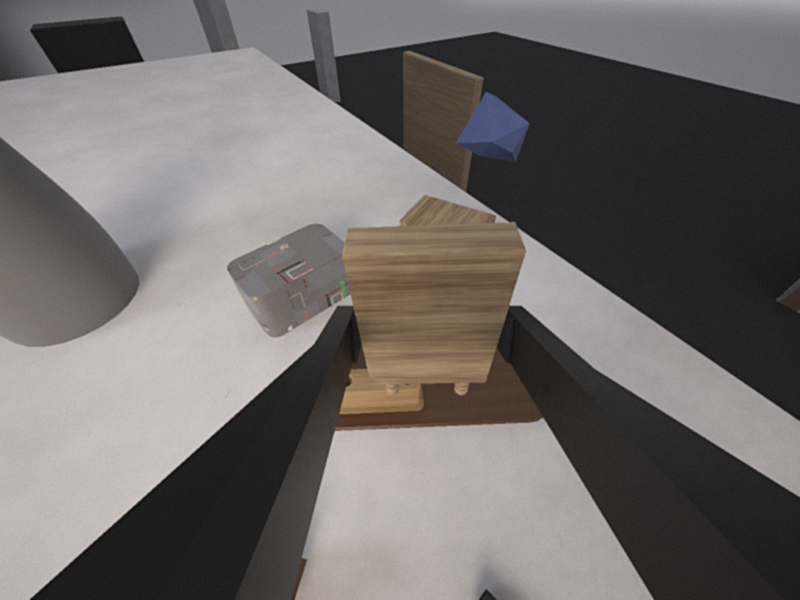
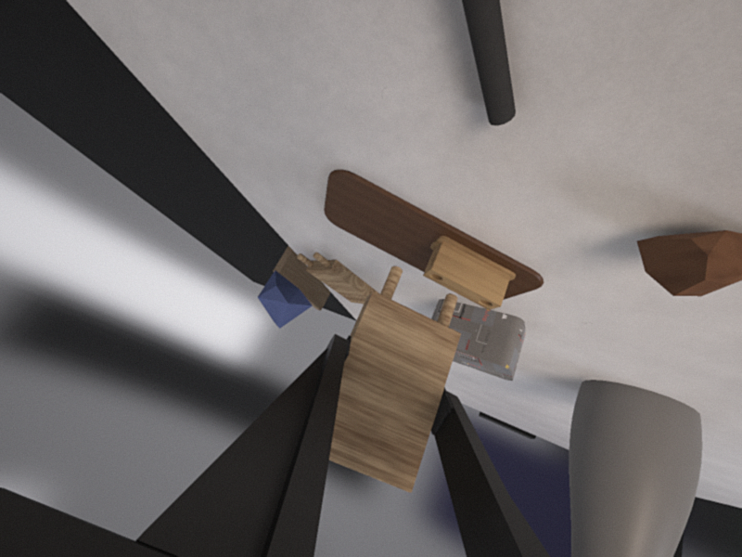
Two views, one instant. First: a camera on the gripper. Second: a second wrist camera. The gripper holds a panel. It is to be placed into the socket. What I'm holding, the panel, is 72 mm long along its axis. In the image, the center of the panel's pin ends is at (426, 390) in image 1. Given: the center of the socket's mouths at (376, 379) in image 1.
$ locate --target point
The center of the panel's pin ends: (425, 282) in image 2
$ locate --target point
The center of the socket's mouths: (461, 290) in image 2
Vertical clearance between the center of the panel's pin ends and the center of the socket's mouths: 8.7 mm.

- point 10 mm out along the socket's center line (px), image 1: (374, 366)
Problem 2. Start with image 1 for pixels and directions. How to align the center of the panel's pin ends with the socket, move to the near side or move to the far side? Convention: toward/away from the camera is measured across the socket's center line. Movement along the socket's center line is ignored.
far side
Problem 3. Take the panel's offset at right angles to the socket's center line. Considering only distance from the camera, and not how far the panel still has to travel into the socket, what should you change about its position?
Move it farther from the camera
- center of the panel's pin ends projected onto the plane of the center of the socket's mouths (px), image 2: (432, 264)
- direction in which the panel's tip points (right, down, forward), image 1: [0.04, 0.67, 0.74]
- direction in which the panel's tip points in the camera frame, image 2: [0.38, -0.87, 0.32]
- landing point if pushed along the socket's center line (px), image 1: (425, 400)
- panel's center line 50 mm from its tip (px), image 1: (429, 303)
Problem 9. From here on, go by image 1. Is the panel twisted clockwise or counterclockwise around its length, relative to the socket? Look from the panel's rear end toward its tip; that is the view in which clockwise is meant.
clockwise
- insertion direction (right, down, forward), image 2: [0.41, -0.85, 0.32]
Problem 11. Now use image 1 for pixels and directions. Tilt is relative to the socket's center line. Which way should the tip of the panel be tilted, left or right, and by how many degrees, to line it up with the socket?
Left, 2 degrees
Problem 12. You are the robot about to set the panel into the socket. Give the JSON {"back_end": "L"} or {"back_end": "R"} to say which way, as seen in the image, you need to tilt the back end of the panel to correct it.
{"back_end": "R"}
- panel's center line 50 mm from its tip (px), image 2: (380, 403)
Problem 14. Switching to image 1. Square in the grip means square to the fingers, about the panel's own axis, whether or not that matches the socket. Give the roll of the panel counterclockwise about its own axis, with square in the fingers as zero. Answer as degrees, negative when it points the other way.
0
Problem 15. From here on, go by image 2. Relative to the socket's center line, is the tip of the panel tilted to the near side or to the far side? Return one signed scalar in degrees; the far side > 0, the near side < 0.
-1
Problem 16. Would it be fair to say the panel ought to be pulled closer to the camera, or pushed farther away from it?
pushed
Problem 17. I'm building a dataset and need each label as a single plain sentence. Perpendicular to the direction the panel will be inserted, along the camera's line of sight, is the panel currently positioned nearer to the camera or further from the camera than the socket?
It is positioned nearer to the camera.
